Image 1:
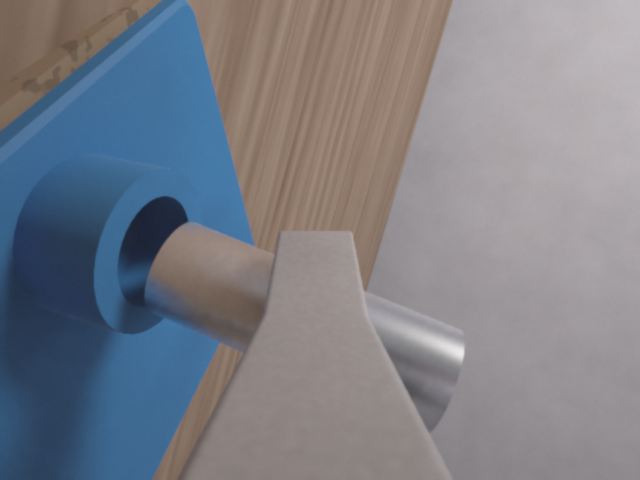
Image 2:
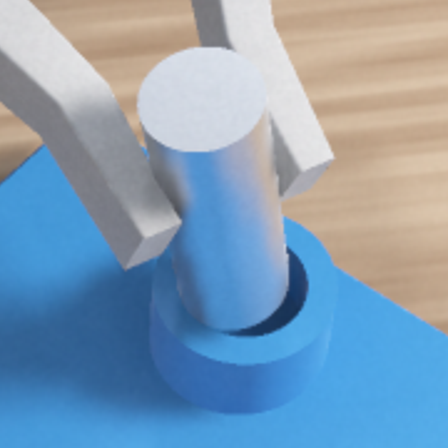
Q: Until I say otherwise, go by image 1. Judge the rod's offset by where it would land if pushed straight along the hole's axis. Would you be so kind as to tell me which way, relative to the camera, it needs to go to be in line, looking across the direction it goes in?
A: Toward the camera
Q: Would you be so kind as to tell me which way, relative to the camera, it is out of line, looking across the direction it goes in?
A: Away from the camera
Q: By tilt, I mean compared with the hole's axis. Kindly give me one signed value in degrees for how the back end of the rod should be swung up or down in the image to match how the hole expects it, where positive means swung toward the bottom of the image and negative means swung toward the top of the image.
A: -8°
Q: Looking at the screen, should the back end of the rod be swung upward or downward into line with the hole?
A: upward
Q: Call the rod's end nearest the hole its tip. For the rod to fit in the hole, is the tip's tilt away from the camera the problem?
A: No
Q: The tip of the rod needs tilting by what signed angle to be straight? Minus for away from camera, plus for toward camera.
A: -6°
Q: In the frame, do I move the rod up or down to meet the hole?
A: up
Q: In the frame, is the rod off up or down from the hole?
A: down
